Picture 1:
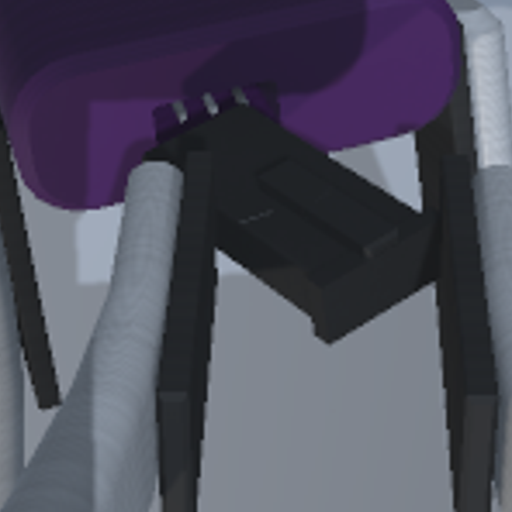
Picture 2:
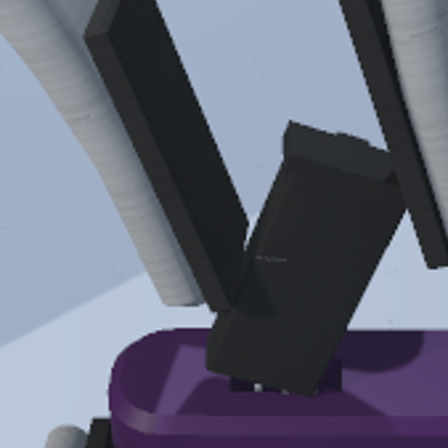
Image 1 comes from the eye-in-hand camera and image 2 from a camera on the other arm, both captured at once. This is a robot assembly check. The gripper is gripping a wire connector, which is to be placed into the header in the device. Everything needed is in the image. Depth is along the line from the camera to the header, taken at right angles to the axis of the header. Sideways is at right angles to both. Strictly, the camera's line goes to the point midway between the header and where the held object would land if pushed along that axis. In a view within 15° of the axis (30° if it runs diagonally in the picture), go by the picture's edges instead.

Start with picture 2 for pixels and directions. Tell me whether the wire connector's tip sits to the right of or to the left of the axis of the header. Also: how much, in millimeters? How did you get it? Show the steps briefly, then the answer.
Tip at (258, 368), header at (285, 374)
Gap along the axis ≈ 2.2 mm
Pushed straight in, it lands at (259, 384)
Its miss has a component of 26.6 px to the left
Scale that way ≈ 9.26 px/mm
Offset = 26.6 / 9.26 = 2.9 mm
Final answer: Left, 2.9 mm
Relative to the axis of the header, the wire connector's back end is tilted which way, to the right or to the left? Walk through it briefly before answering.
Tip at (258, 368)
20 mm back along its center line: (326, 222)
If it were straight, that would be at (254, 212)
The difference has a component of 71.8 px to the right
At about 10.22 px/mm, that's 71.8 / 10.22 = 7.0 mm
Its back end leans asin(7.0 / 20) = 20° that way, so its tip points to the left
Final answer: Right
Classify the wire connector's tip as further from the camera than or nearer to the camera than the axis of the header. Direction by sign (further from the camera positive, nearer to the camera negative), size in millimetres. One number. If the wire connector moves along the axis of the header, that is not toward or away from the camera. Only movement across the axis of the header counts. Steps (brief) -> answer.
Picture 2: tip at (258, 368), header at (285, 374)
Picture 1: tip at (196, 150), header at (217, 118)
Let g be the gap along the axis, d the offset away from picture 2's camera, and s the offset to the right in picture 2
s ≈ -2.9 mm
In picture 2 it looks 0.7 mm out along the axis: 0.76 g + 0.65 d + 0.01 s = 0.7
In picture 1 it looks 1.7 mm out along the axis: 0.55 g - 0.81 d + 0.22 s = 1.7
Solving: g = 2.2 mm, d = -1.4 mm
Final answer: -1.4
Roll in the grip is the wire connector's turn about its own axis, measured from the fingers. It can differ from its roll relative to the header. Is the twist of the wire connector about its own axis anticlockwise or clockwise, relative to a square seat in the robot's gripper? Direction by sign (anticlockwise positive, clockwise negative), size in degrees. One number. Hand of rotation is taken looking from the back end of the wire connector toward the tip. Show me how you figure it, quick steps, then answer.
Across its tip, its midline runs from (205, 354) to (311, 382)
Square in the fingers, that would run from (205, 349) to (311, 388)
So it's rolled about 9° anticlockwise
Final answer: 9
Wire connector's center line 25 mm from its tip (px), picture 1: (365, 264)
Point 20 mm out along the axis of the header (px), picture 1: (277, 231)
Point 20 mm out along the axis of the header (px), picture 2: (284, 221)
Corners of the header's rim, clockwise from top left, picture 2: (230, 357), (341, 357), (342, 392), (227, 392)
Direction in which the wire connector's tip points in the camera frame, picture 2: [-0.36, 0.74, 0.57]
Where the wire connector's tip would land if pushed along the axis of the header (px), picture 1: (191, 138)
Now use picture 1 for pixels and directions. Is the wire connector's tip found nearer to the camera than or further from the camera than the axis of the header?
Further
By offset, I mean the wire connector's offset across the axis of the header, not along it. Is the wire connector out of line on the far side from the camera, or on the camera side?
On the far side from the camera, 0.7 mm.
